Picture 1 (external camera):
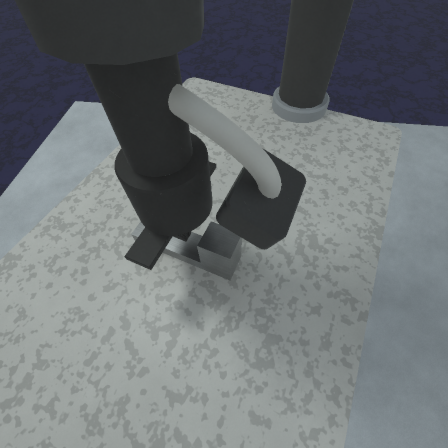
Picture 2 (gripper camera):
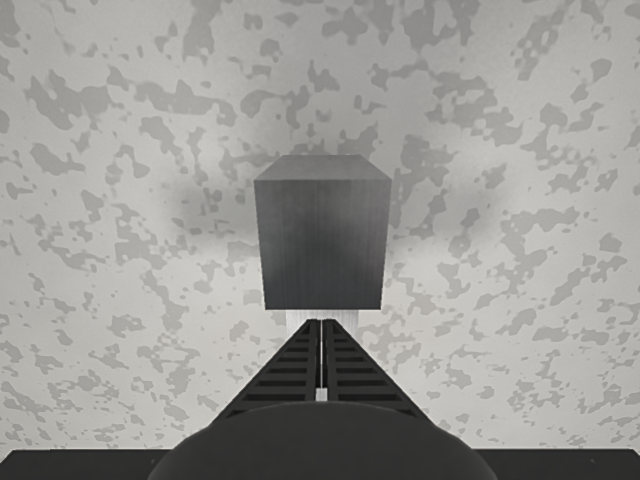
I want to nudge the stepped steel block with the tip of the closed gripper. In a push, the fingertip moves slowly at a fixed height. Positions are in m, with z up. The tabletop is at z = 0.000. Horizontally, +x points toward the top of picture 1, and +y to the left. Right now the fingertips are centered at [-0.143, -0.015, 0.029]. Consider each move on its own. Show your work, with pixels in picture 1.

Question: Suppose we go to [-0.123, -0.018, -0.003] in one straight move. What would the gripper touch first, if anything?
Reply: Path of the gripper's tip: [185, 236] to [192, 235]
Height above the table: 0.029 m to -0.003 m
After 0.016 m, a finger hits the stepped steel block at [185, 233].
Answer: The stepped steel block

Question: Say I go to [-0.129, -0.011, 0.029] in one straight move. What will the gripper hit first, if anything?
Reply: Path of the gripper's tip: [185, 236] to [182, 224]
Height above the table: 0.029 m to 0.029 m
Nothing is in the way.
Answer: Nothing

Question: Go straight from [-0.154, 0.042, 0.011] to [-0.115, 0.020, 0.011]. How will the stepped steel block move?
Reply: Center of mass: [198, 246]
Path: [133, 254] to [159, 223]
Looking along the push, its line passes 0.059 m left of the center of mass.
Pushing on the left turns it clockwise.
Answer: It slides, and turns clockwise by about 25° (seen from above).
